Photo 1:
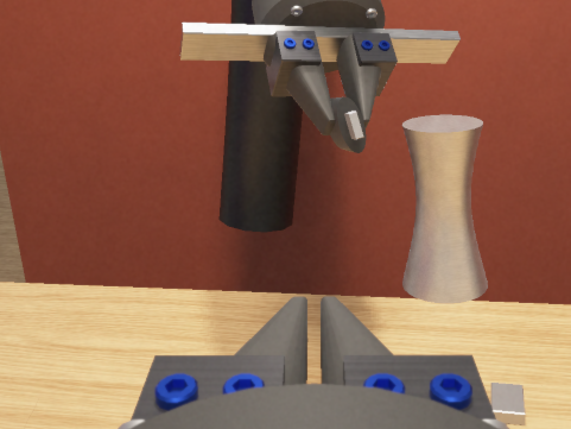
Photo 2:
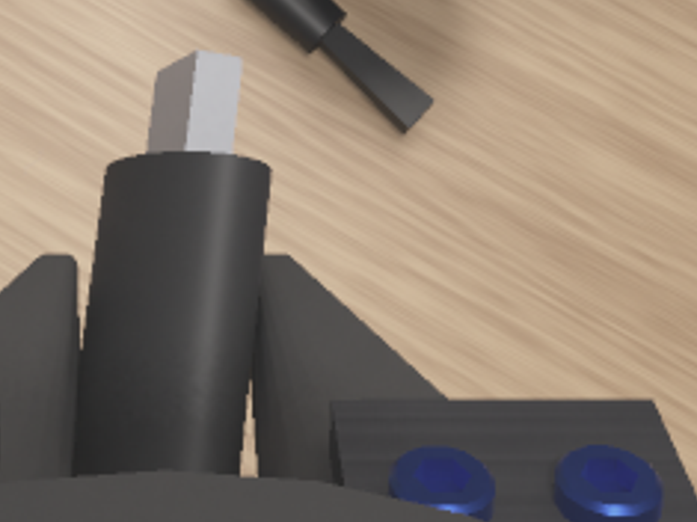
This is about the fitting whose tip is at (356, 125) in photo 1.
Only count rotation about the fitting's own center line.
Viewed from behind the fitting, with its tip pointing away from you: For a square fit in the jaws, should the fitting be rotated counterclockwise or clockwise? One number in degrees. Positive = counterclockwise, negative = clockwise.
16
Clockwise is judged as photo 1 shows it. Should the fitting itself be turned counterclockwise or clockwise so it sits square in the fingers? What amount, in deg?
16 degrees clockwise
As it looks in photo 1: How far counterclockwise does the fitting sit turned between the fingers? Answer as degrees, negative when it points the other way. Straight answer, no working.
16
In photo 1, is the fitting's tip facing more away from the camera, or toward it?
toward
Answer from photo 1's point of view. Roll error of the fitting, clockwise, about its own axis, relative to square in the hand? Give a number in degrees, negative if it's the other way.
-16
